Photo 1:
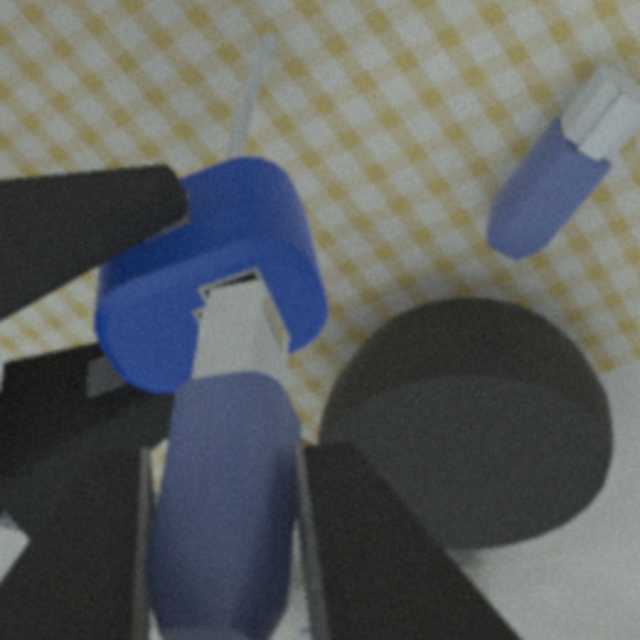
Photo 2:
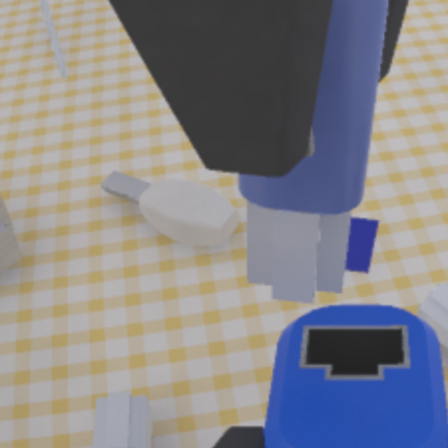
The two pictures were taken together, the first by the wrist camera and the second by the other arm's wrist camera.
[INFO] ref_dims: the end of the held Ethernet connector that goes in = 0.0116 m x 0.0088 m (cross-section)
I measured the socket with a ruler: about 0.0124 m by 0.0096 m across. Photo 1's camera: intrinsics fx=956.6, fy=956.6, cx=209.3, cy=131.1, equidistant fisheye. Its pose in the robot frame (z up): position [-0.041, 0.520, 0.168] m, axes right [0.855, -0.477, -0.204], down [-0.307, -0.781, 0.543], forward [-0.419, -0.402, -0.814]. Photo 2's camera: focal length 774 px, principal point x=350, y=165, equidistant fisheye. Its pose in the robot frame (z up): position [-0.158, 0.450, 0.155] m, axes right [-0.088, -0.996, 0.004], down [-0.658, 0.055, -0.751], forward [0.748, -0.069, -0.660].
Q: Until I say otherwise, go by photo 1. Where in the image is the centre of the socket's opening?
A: x=245, y=314

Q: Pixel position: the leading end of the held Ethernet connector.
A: x=250, y=314

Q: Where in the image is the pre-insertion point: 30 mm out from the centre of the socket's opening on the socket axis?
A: x=263, y=468

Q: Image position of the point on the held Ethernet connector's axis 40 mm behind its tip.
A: x=216, y=599

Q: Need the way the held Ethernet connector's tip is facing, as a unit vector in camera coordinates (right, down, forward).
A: [0.11, -0.59, 0.80]

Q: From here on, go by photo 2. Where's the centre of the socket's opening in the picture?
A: x=355, y=346

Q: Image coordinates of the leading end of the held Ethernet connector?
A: x=297, y=270

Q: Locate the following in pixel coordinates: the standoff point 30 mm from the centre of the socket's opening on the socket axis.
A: x=350, y=131

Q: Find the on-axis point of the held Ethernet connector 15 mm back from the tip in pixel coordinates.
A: x=303, y=177

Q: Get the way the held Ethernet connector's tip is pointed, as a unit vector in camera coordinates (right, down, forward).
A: [-0.09, 0.79, 0.61]

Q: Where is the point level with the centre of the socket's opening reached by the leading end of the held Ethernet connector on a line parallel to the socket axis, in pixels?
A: x=301, y=333

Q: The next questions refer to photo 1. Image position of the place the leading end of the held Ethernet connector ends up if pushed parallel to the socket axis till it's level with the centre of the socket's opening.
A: x=244, y=269

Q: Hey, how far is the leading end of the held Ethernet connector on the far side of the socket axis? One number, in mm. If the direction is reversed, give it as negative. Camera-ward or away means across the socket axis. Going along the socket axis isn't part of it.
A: -8

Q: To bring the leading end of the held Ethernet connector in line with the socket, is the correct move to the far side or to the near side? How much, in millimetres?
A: Far side, 8 mm

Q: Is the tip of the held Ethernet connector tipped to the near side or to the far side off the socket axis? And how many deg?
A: Near side, 10°

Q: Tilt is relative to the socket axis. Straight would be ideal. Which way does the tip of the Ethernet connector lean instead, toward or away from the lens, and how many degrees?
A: Toward the lens, 10°

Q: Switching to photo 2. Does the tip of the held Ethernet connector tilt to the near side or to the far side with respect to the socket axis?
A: Far side
